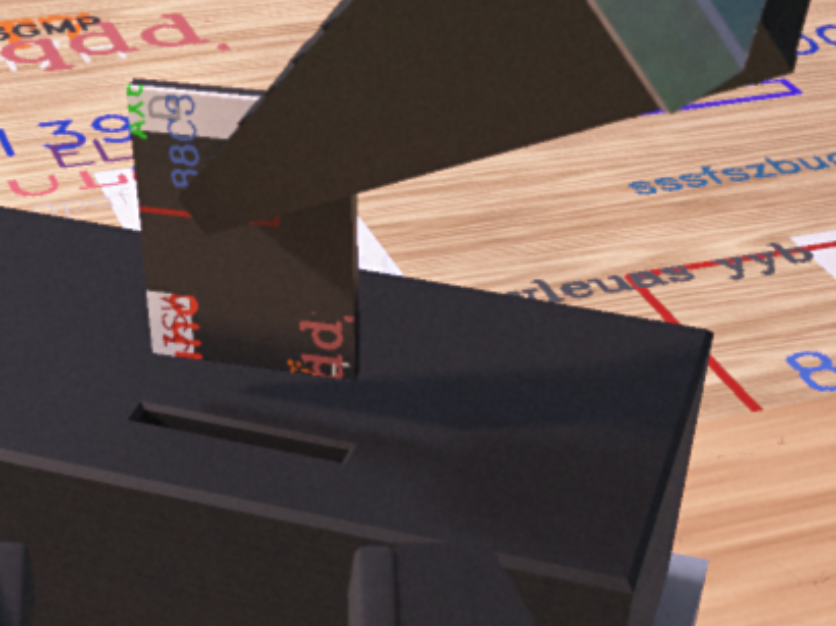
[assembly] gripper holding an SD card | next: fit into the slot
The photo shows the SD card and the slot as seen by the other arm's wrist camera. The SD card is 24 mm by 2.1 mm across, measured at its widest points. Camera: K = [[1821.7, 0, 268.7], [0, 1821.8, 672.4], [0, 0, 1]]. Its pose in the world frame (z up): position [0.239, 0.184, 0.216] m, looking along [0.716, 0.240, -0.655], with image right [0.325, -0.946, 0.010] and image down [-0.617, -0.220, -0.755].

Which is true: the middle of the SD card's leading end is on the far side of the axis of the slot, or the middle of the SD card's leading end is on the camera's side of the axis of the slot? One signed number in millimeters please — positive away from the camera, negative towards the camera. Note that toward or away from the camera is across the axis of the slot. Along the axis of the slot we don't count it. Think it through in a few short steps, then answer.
Bottom at (255, 363), slot at (240, 431)
Gap along the axis ≈ 6.5 mm
Pushed straight in, it lands at (255, 411)
Its miss has a component of 19.9 px away from the camera
Scale that way ≈ 4.82 px/mm
Offset = 19.9 / 4.82 = 4.1 mm
Final answer: 4.1
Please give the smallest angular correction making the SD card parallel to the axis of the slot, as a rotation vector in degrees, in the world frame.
[3, 2, 0]
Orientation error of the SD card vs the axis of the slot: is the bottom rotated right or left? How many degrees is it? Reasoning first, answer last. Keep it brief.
Bottom at (255, 363)
30 mm back along its center line: (240, 110)
If it were straight, that would be at (256, 108)
The difference has a component of 16.5 px left
At about 9.79 px/mm, that's 16.5 / 9.79 = 1.7 mm
Its rear end leans asin(1.7 / 30) = 3° that way, so its bottom points right
Final answer: 3° right
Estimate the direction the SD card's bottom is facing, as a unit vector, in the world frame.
[0.03, -0.05, -1.00]
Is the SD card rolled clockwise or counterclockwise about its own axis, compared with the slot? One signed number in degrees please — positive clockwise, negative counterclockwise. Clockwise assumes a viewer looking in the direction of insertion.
-1
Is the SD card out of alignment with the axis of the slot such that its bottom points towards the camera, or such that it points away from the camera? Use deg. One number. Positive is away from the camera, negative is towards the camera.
1
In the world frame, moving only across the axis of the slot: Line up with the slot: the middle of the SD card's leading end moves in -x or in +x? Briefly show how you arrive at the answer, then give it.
Move right ≈ -1.6 mm, along [0.33, -0.94, 0.00]
Move away from the camera ≈ -4.1 mm, along [0.94, 0.33, 0.00]
x: -1.6 × 0.33 + -4.1 × 0.94 = -4.4 mm
Final answer: -x
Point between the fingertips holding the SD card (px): (217, 185)
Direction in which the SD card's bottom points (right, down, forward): [0.05, 0.75, 0.66]
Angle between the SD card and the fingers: 51°
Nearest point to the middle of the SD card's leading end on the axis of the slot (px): (240, 382)
